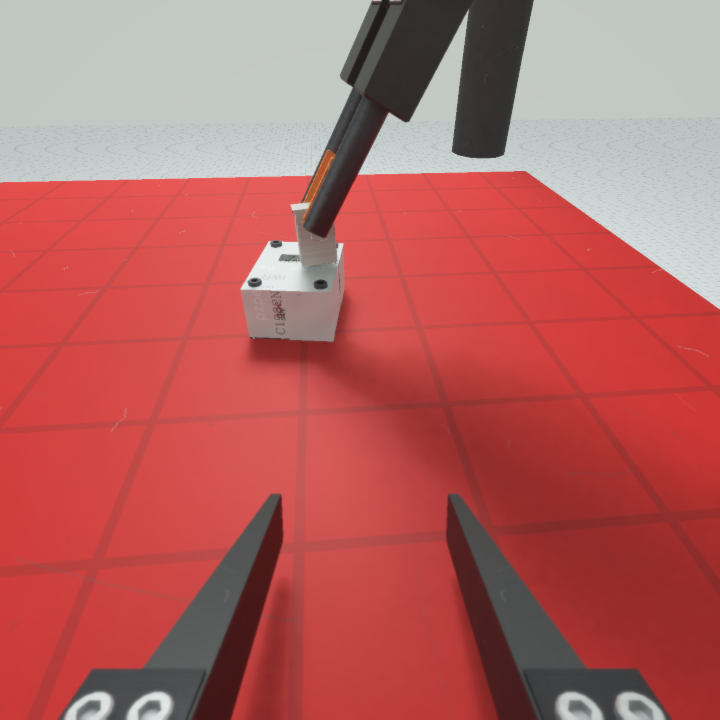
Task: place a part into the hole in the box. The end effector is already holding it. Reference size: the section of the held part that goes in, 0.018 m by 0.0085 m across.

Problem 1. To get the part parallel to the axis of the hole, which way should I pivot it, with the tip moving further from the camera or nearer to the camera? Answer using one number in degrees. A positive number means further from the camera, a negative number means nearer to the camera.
+1

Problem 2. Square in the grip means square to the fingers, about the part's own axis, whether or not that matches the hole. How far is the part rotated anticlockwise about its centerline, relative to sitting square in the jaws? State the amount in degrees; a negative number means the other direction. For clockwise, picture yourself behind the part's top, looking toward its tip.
+2

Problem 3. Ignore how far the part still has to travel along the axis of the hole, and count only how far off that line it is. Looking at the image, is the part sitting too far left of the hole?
No

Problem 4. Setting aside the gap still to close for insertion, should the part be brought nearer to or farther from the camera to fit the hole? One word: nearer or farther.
farther

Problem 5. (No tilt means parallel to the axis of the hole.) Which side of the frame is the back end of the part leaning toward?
Left

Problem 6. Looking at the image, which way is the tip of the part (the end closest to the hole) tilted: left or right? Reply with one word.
right

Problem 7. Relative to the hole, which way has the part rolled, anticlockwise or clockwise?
Anticlockwise

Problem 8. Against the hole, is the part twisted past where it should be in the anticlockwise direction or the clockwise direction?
anticlockwise

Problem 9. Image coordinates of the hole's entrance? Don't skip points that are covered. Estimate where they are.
(296, 258)

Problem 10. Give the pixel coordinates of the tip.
(319, 261)

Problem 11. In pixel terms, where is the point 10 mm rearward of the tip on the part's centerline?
(316, 242)

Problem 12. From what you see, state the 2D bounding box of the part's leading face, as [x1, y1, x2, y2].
[300, 255, 338, 267]

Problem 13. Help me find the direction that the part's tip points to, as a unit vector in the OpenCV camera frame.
[0.05, 0.80, 0.60]

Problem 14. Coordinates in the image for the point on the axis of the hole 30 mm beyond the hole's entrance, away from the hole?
(291, 199)

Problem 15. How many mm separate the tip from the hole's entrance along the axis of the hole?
2.6 mm

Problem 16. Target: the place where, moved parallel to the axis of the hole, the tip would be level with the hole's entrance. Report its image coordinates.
(319, 266)
